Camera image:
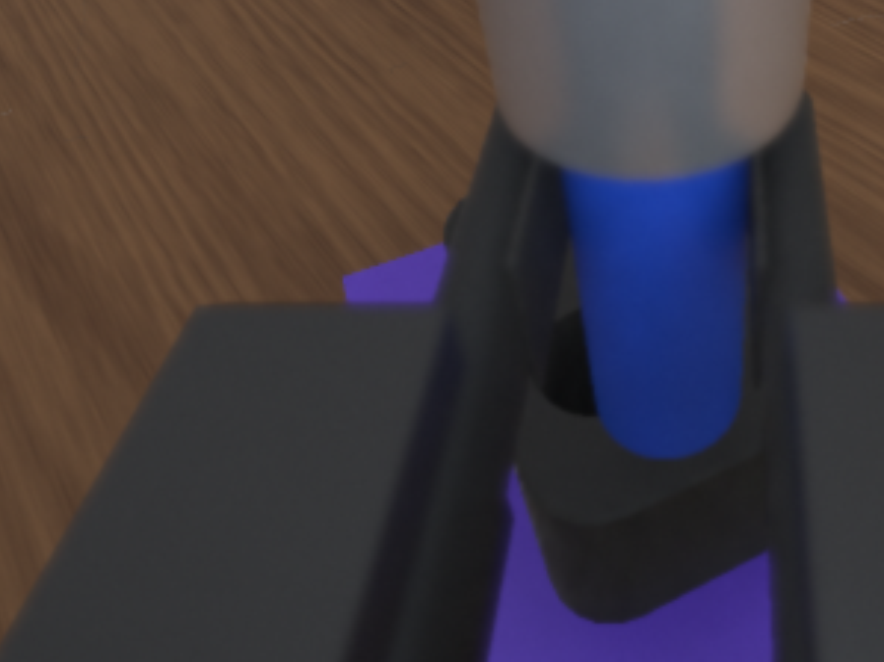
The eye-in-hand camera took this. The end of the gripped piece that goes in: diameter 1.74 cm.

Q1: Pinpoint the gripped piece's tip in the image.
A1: [668, 389]
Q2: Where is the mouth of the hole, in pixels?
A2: [598, 357]
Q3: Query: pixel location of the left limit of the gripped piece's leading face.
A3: [596, 400]
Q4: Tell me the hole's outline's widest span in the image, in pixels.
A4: 132 px
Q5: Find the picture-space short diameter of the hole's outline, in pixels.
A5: 109 px
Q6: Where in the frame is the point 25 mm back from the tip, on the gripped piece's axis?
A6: [661, 255]
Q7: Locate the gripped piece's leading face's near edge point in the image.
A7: [678, 457]
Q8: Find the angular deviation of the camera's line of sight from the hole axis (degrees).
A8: 35°
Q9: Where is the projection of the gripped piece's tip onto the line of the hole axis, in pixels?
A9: [591, 310]
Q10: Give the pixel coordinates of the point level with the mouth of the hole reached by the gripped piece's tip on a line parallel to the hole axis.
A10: [671, 434]
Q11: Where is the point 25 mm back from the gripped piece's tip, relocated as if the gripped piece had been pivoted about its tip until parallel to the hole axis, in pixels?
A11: [659, 253]
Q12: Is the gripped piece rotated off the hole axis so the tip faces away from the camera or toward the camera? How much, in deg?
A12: away, 1°
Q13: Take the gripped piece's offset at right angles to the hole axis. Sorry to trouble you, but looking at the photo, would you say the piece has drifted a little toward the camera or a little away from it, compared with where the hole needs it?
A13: toward
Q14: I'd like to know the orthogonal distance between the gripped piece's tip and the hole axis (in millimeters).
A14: 15.7 mm
